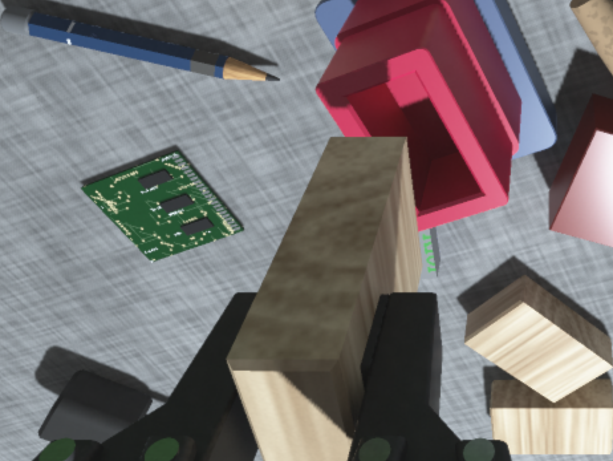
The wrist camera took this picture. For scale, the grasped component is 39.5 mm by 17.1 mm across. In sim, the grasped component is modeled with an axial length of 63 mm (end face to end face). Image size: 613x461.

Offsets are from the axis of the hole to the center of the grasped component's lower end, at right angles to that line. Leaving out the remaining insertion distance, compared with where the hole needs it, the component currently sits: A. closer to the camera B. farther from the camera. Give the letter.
A
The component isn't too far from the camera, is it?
No, it isn't.
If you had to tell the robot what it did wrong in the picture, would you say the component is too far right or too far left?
I'd say it's too far left.
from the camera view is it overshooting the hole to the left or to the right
to the left
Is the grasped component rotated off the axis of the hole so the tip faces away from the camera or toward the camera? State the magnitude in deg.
0°
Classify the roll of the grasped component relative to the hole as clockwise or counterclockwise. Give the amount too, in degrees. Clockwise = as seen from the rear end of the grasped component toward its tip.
22° clockwise
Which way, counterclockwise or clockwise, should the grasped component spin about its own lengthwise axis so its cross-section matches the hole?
Counterclockwise
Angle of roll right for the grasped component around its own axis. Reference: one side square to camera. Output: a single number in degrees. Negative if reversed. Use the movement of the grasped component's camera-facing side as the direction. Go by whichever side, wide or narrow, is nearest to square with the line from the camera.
-20
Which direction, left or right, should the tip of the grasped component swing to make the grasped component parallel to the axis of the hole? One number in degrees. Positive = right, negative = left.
0
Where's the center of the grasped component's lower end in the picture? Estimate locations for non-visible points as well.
(380, 202)
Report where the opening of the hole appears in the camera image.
(416, 148)
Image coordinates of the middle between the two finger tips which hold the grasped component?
(341, 323)
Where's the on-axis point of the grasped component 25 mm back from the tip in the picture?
(356, 277)
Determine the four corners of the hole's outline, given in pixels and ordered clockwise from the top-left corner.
(345, 98), (414, 74), (481, 194), (418, 214)
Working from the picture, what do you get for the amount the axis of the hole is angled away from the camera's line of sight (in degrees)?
36
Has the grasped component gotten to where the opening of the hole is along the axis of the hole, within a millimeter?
No
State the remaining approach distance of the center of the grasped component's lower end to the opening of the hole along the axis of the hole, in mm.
31.4 mm
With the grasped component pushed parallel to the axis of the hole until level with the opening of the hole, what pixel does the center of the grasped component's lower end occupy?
(403, 130)
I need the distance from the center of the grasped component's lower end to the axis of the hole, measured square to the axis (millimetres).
6.8
